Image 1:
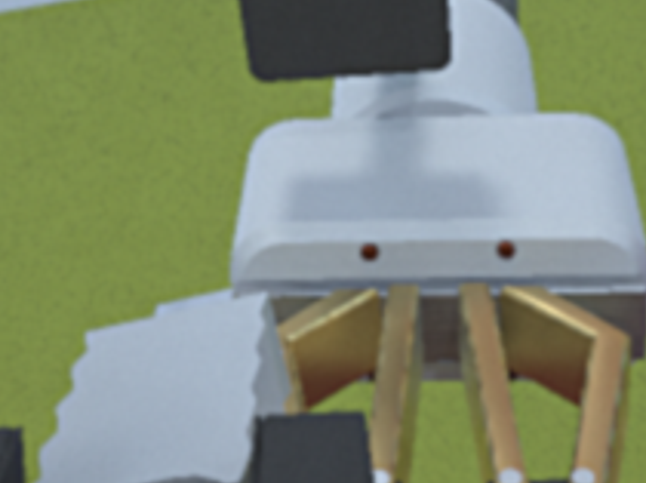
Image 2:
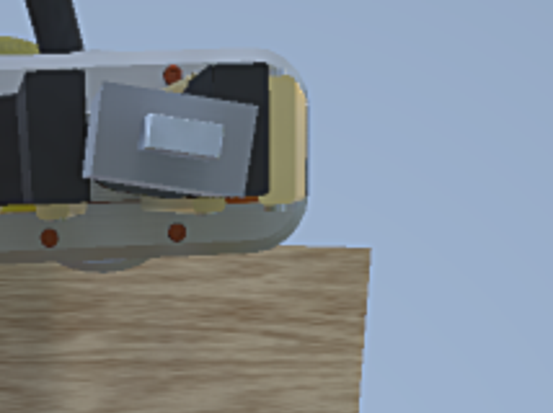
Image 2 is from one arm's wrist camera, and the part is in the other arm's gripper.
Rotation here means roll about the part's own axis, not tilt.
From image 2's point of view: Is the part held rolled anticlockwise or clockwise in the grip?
clockwise

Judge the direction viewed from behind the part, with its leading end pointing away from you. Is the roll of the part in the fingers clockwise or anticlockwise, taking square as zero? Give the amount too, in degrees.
anticlockwise, 10 degrees

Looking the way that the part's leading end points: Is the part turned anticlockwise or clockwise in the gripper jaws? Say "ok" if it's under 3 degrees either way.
anticlockwise

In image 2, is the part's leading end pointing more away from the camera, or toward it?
toward
